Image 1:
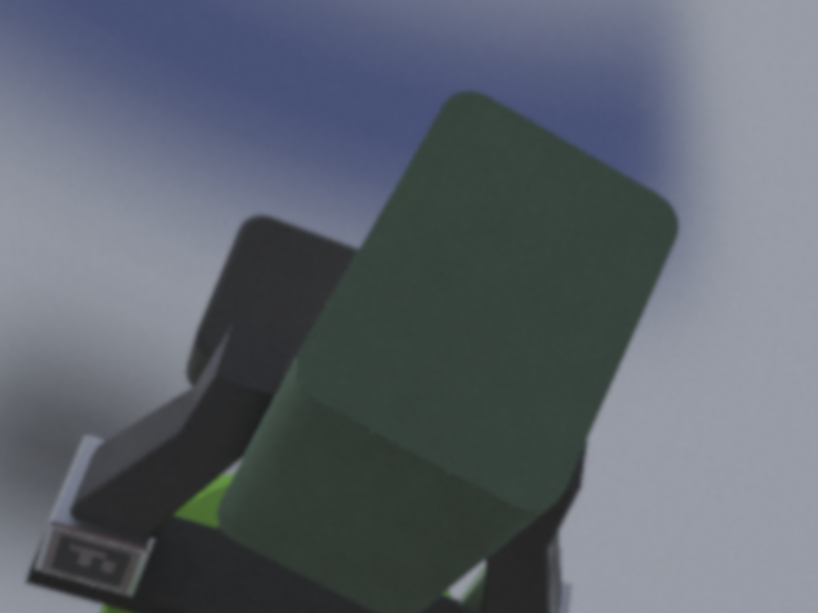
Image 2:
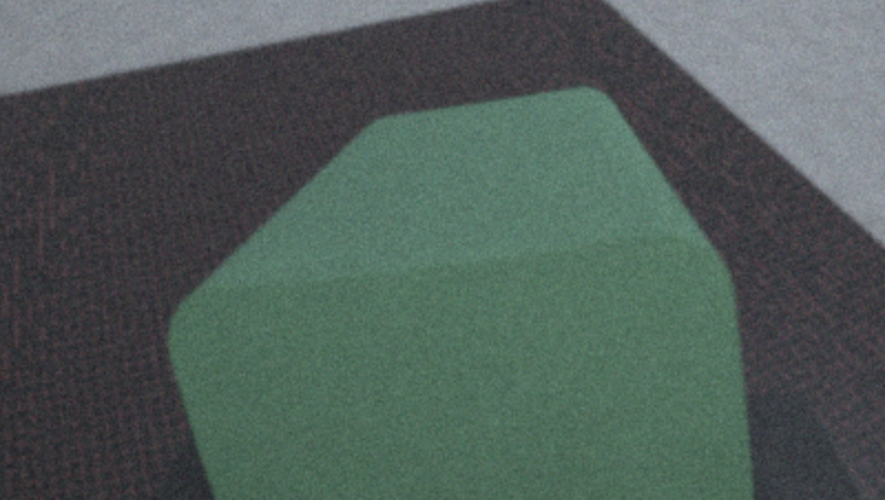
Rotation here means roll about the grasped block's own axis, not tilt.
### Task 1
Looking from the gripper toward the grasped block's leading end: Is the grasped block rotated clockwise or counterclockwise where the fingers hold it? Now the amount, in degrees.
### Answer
counterclockwise, 11°

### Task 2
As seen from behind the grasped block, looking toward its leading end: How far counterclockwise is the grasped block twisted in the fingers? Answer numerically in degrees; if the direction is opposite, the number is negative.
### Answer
11
